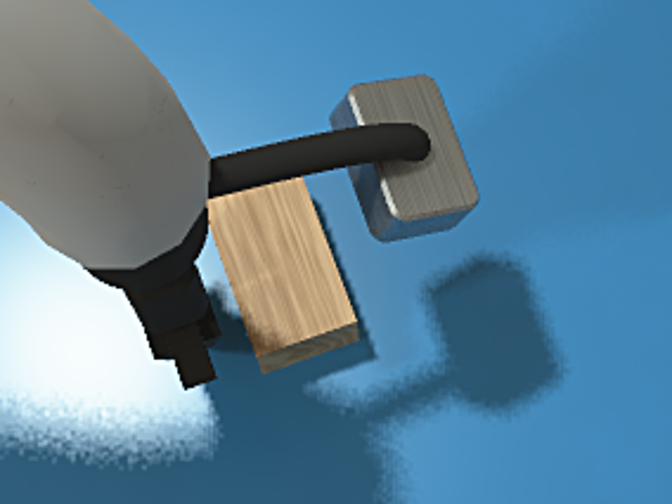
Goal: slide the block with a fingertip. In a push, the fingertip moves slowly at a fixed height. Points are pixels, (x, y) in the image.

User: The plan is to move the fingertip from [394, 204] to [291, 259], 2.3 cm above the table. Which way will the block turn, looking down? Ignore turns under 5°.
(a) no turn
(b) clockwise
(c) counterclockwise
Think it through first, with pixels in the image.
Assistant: In the image, it goes mostly left.
The center of mass is at [280, 270]. Projected to the push's height, it's at [278, 265].
The push's line passes through the center of mass.
Pushing left, through the center of mass, slides it with almost no turn.
Answer: a
